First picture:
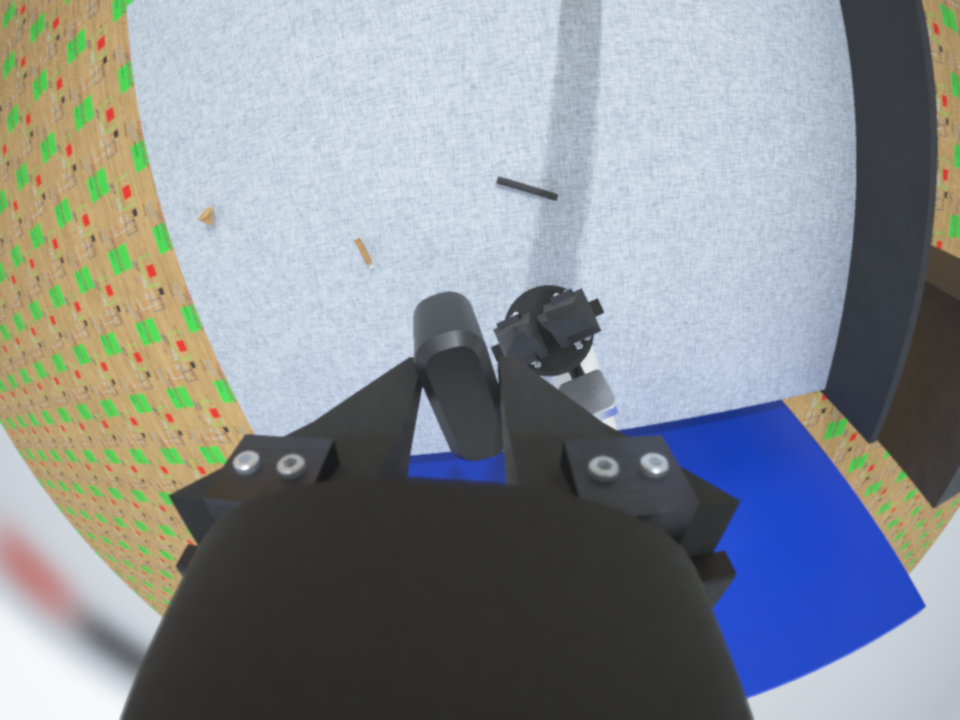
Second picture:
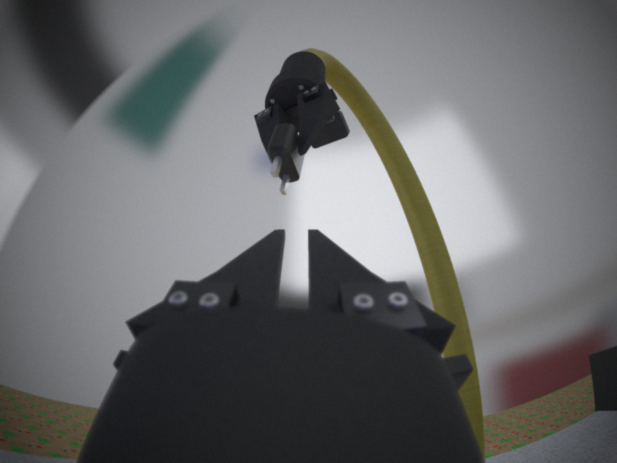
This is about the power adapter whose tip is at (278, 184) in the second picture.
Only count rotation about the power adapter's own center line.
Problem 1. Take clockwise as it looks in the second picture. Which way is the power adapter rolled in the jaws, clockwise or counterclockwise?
clockwise
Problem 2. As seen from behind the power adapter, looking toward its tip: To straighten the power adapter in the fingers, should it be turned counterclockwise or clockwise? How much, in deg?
clockwise, 15 degrees
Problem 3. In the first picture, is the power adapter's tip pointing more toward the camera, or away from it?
away
